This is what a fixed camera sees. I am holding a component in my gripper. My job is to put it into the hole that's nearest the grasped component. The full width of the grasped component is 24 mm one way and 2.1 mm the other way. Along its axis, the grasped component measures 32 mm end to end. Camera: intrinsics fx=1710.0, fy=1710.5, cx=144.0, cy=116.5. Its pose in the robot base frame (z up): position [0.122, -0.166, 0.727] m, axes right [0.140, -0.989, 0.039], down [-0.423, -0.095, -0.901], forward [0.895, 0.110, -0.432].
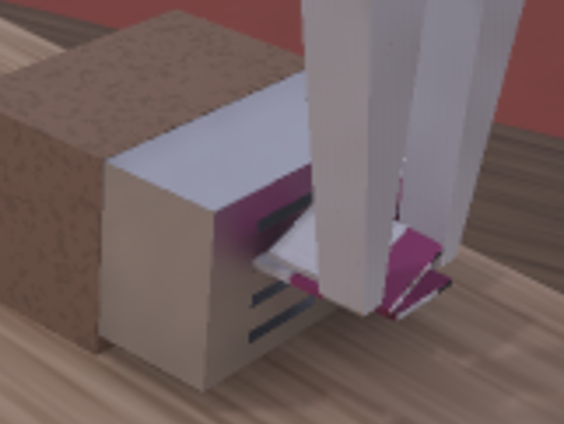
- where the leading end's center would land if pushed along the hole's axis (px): (290, 220)

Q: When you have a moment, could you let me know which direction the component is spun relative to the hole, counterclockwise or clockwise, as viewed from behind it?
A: Counterclockwise

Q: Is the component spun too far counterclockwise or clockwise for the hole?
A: Counterclockwise
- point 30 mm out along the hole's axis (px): (399, 256)

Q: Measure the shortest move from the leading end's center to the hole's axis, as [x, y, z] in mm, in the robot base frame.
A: [0.0, 0.0, 3.1]

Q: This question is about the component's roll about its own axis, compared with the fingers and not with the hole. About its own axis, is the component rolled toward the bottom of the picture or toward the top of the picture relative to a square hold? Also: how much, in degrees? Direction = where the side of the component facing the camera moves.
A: 16° down

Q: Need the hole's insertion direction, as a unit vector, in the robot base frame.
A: [0.57, 0.82, 0.00]
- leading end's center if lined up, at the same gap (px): (298, 211)
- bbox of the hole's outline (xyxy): [256, 184, 325, 234]

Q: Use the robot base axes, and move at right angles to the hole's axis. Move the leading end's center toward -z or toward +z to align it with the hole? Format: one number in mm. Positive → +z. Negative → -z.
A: 3.1
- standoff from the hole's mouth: 1.9 mm
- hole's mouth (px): (291, 208)
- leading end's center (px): (297, 223)
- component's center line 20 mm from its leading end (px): (371, 257)

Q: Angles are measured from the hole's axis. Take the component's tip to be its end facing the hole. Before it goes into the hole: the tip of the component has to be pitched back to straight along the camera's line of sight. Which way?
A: Away from the lens

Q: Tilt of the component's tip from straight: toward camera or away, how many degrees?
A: Toward, 7°
